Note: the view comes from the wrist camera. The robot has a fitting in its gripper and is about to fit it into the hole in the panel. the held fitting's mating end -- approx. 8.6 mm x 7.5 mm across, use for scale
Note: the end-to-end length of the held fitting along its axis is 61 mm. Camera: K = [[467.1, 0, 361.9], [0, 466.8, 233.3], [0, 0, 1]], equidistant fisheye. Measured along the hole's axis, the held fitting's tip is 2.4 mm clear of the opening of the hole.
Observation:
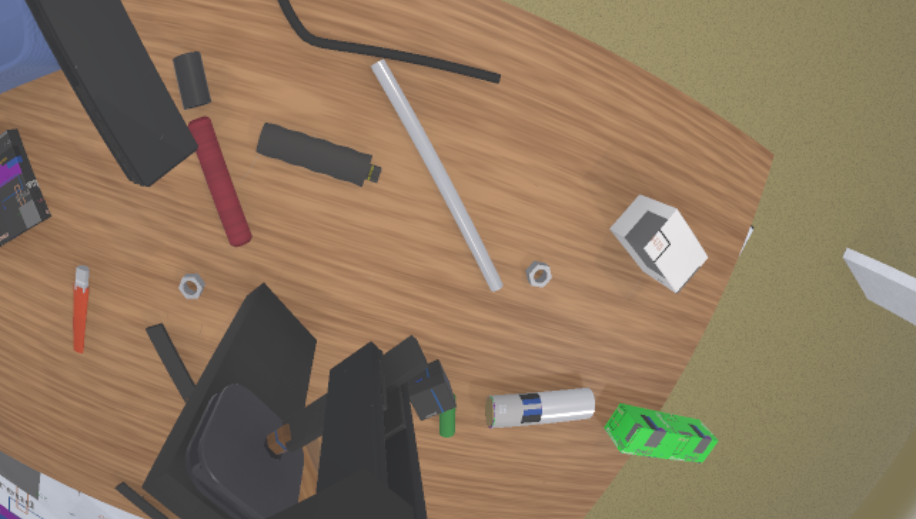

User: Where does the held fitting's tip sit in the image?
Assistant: (274, 444)
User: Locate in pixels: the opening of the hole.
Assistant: (273, 448)
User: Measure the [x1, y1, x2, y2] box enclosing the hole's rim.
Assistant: [264, 437, 282, 459]
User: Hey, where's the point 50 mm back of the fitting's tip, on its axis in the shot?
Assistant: (390, 370)
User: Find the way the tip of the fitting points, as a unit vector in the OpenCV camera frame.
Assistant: [-0.77, 0.61, 0.17]
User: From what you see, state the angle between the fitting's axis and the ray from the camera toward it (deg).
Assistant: 56°
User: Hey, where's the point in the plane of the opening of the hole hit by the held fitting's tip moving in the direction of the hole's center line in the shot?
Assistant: (269, 447)
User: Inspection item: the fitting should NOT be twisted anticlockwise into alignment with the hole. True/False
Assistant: True
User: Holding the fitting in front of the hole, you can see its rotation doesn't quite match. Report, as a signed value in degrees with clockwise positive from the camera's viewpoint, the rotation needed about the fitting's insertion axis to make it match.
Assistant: +22 degrees
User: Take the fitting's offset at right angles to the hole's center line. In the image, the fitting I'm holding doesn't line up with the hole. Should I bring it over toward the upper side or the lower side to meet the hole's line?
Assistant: lower
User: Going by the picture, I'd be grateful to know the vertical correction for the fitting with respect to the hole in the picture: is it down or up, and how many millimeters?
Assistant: Down, 0.9 mm
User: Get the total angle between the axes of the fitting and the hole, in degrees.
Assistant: 1°
